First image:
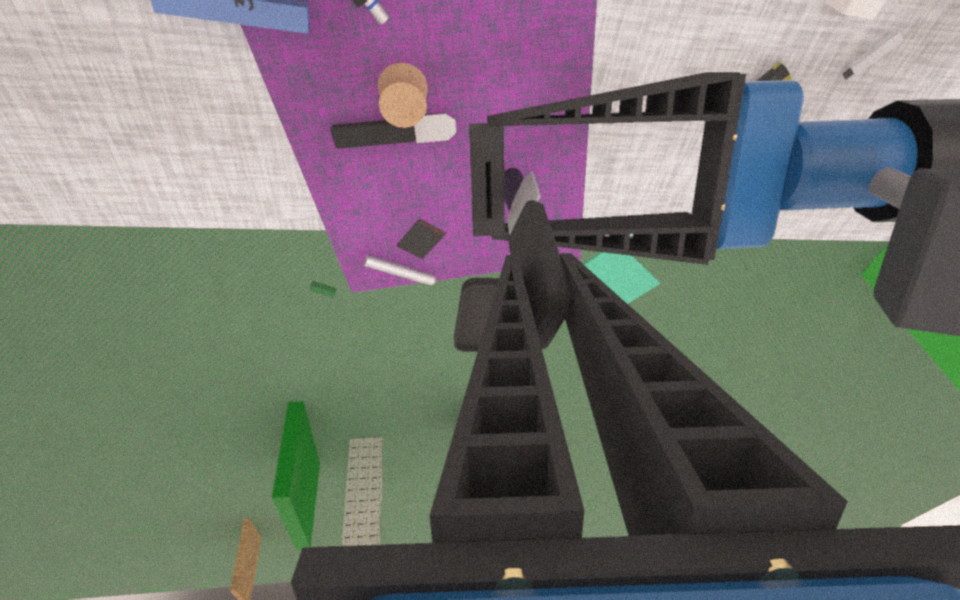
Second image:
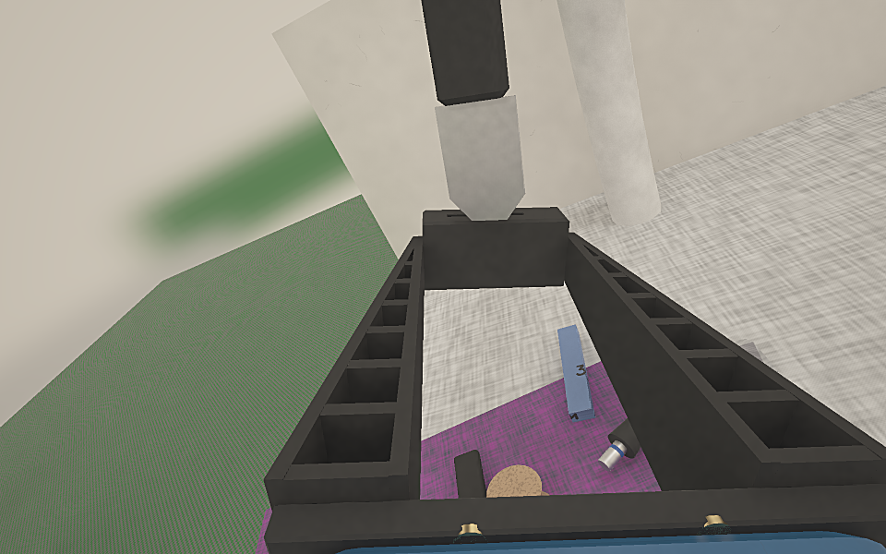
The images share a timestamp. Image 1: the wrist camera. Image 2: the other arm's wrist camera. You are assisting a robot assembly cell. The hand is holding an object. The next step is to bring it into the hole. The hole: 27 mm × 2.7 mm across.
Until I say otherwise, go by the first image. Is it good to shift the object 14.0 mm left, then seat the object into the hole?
No. Tilt the object's back end 8.4 deg toward the top of the picture, pivoting on its tip. Roll it 24.1 deg counterclockwise, as seen from its back end. Then make that move, and slide it straight in.
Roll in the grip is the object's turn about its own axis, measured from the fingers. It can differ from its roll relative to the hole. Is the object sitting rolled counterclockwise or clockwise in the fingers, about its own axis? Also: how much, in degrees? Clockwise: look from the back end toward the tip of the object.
24.2 deg clockwise
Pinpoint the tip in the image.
(518, 191)
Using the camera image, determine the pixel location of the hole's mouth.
(488, 190)
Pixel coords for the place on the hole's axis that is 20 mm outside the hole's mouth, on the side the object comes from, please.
(490, 200)
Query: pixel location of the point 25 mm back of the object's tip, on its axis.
(523, 211)
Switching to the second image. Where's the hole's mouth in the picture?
(485, 214)
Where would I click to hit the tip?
(489, 220)
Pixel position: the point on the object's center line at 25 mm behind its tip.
(479, 142)
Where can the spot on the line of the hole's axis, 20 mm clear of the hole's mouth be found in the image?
(486, 157)
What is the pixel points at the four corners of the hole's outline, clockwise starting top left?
(447, 214), (522, 212), (523, 214), (447, 216)
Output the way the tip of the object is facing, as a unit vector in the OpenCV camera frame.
[0.16, 0.90, 0.41]
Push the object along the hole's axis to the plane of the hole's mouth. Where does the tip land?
(489, 226)
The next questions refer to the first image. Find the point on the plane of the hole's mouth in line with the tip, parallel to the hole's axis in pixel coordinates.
(518, 190)
